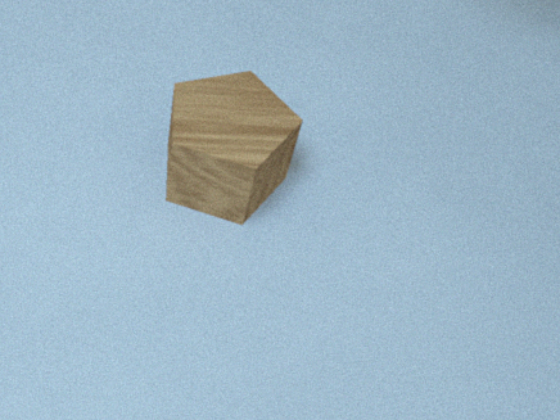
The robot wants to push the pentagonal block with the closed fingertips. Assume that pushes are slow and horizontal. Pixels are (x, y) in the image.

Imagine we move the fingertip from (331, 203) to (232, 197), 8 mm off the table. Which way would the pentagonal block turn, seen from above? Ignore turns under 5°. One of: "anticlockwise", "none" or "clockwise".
clockwise
